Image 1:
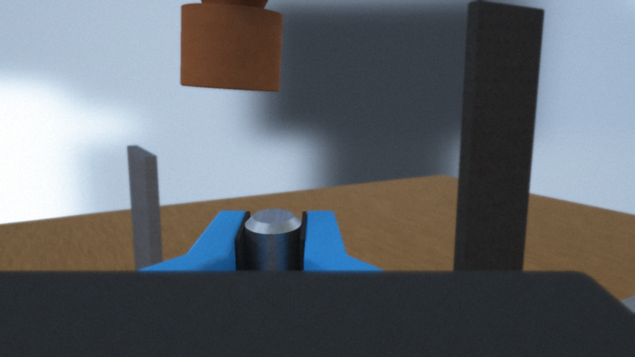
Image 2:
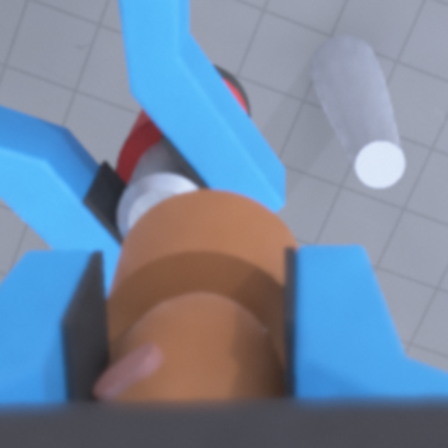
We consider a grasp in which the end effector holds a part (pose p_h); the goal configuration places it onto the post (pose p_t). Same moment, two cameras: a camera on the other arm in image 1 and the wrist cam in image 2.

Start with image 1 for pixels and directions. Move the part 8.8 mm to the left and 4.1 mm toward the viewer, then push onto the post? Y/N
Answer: No. That move goes the wrong way. Tilt the part's tail end 4° to the left and 5° toward the viewer, pivoting on its leading end. Shift the part 8.8 mm to the right and 4.1 mm toward the viewer. Then guide it straight on.
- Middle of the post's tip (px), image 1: [273, 215]
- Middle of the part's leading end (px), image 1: [230, 88]
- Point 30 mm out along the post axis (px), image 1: [269, 92]
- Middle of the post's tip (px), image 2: [162, 222]
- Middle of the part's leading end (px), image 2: [211, 273]
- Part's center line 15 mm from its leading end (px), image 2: [203, 334]
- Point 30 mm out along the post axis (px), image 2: [138, 298]
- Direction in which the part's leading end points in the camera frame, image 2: [-0.01, -0.38, 0.93]
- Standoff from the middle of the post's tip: 30.5 mm
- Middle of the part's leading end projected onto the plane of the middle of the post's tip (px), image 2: [224, 199]
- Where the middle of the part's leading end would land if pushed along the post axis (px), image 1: [237, 211]

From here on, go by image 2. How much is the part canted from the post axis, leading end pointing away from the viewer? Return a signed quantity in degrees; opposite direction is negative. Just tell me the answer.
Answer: -6

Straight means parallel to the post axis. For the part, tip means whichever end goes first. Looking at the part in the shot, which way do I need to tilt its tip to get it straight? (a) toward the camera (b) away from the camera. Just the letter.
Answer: b

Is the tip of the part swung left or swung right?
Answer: It's swung left.

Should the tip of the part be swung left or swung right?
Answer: It should be swung right.
